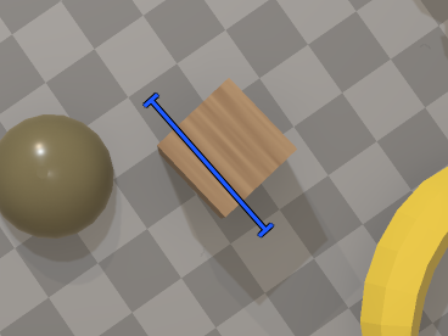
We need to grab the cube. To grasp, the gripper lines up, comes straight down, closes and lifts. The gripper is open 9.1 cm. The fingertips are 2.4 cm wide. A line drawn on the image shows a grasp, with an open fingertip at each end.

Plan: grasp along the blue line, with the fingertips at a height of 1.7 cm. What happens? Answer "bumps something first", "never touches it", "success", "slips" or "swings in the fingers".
success
